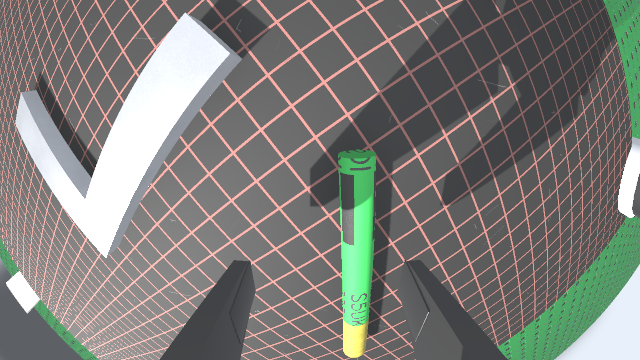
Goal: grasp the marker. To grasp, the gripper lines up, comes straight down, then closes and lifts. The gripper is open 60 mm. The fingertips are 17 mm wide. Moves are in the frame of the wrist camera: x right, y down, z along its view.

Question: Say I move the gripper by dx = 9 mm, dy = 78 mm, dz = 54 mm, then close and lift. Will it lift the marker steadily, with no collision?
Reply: Yes.

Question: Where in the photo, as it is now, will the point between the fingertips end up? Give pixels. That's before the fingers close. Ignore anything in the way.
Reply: (337, 346)

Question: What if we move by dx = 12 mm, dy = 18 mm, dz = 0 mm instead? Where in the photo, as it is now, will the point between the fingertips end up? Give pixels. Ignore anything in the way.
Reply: (355, 317)

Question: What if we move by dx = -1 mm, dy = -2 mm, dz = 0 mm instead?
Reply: (324, 274)
